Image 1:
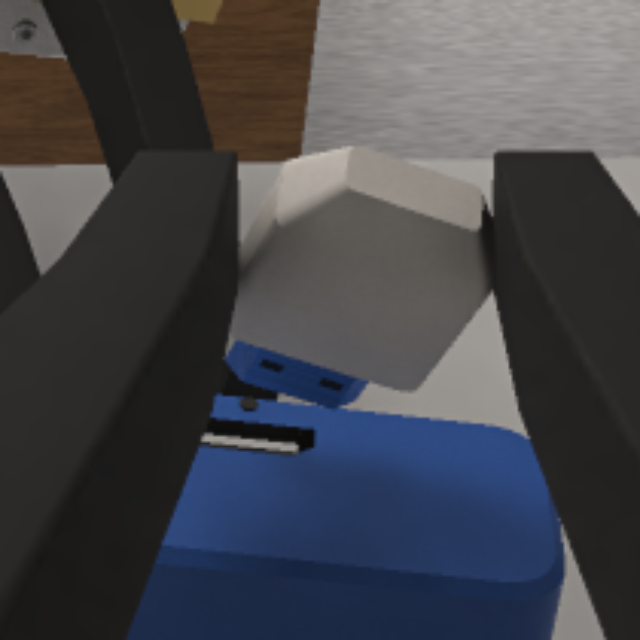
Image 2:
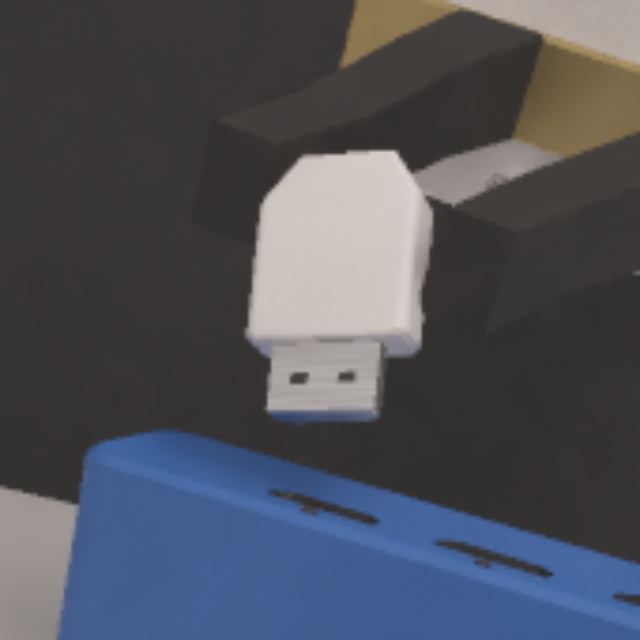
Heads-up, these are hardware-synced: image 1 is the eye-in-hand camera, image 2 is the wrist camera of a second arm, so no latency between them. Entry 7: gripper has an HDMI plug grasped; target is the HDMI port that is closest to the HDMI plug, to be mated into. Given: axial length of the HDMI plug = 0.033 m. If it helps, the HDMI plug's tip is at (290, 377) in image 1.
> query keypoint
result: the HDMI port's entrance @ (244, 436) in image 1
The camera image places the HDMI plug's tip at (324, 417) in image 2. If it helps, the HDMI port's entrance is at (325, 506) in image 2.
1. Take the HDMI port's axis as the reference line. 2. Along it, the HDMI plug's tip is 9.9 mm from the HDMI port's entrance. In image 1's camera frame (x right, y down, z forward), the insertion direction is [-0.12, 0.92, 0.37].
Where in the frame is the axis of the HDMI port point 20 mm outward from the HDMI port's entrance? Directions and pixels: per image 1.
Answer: (264, 268)
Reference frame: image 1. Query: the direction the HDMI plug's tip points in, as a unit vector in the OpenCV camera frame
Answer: [-0.36, 0.64, 0.68]
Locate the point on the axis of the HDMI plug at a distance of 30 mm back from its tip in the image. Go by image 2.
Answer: (349, 185)
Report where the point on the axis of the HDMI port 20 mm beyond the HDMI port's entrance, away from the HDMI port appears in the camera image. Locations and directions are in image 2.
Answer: (361, 344)
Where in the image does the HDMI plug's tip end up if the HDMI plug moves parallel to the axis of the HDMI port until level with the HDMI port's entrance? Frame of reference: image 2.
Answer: (308, 494)
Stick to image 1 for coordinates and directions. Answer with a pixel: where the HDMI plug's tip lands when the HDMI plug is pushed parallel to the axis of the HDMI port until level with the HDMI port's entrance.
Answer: (280, 459)
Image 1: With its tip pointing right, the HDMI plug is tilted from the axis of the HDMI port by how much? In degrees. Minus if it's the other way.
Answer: -15
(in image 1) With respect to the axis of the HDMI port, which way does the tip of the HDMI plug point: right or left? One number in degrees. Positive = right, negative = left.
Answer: -15
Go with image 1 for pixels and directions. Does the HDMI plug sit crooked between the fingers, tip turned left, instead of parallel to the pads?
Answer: yes
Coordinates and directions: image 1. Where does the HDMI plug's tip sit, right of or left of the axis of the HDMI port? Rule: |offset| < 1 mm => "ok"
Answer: right
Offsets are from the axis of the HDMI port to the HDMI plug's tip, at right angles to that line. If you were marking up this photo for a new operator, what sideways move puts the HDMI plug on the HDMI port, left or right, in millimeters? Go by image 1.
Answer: Left, 4 mm
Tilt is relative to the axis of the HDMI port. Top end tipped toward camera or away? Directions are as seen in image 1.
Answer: toward
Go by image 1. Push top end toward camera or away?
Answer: away
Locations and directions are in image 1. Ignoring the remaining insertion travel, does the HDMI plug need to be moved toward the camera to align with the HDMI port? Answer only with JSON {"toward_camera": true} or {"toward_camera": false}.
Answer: {"toward_camera": false}
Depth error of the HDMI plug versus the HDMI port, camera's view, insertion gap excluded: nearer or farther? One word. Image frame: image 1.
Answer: nearer
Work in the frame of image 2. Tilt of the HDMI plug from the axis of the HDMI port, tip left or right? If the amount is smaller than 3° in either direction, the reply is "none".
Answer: right
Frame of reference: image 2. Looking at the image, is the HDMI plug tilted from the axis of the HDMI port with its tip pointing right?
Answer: yes
